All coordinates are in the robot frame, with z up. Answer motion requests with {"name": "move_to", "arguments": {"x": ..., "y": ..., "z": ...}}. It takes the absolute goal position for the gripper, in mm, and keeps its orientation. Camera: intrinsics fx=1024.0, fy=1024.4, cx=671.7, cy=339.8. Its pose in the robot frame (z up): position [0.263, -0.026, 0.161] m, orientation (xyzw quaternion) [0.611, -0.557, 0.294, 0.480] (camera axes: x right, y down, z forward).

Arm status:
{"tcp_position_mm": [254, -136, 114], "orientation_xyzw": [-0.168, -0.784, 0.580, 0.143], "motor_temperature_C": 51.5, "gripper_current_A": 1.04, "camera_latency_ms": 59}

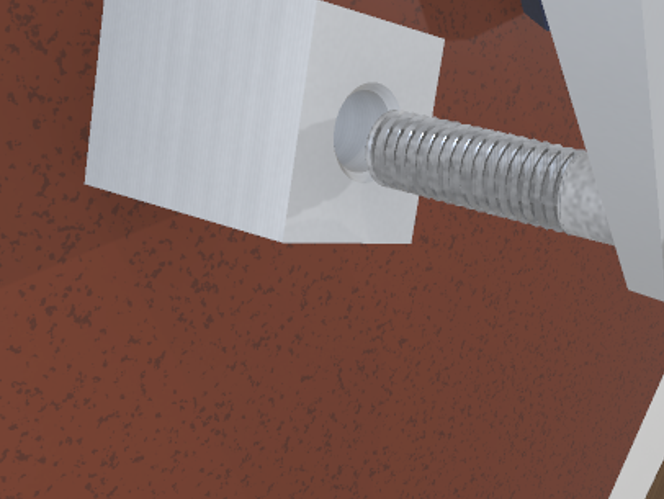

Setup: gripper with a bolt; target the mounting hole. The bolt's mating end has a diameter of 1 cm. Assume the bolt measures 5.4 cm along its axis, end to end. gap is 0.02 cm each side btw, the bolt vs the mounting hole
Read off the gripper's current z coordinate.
114 mm
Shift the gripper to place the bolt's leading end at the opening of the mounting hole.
{"name": "move_to", "arguments": {"x": 255, "y": -136, "z": 111}}
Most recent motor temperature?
51.5 C
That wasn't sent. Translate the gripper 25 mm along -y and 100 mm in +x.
{"name": "move_to", "arguments": {"x": 354, "y": -161, "z": 114}}
